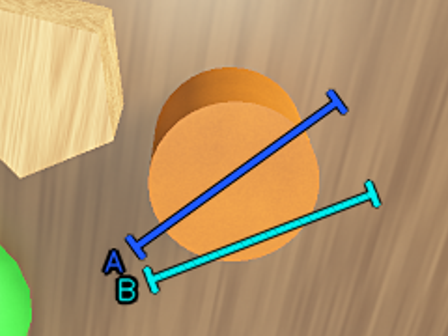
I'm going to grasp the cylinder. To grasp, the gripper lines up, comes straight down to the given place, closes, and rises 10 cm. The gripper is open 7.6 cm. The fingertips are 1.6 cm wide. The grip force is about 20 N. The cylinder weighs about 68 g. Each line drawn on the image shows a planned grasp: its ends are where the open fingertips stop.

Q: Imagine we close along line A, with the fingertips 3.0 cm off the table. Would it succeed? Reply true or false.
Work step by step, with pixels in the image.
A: Open fingertips: (135, 247) and (337, 101)
Way in: clear.
The fingers overlap it by 0.9 cm from their tips.
Width at the pads: 4.9 cm
Once gripped, the pads press on it head-on.
Weight: about 68 g
Center of mass: (231, 162), 0.1 cm horizontally from the middle of where it's gripped
The pads can hold that.
Answer: true
